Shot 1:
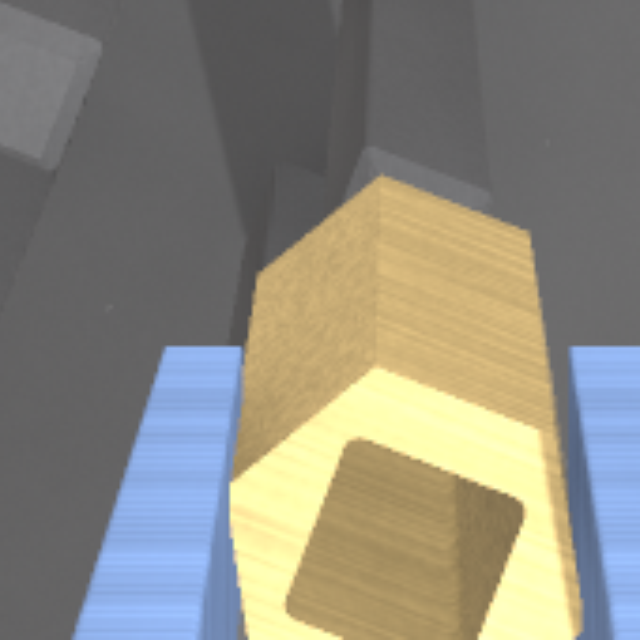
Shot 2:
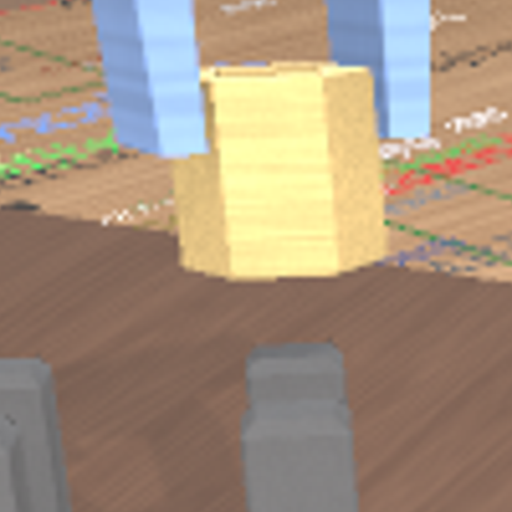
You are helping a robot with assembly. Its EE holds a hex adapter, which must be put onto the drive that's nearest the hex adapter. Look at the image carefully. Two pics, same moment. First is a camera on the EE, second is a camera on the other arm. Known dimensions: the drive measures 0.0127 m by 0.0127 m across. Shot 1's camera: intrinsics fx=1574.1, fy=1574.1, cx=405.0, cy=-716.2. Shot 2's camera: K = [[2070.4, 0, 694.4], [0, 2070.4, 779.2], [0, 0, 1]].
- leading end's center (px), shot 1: (405, 329)
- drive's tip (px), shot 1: (405, 245)
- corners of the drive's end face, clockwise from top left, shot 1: (371, 169), (480, 212), (438, 321), (329, 279)
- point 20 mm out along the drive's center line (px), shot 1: (404, 403)
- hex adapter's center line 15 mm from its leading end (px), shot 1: (405, 464)
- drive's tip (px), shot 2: (293, 350)
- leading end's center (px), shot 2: (286, 263)
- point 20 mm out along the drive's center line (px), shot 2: (279, 194)
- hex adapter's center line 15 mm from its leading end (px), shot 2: (274, 142)
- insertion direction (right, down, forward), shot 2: [0.02, 0.92, 0.40]
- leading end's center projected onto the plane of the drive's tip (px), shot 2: (294, 350)
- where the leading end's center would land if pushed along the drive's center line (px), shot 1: (405, 246)
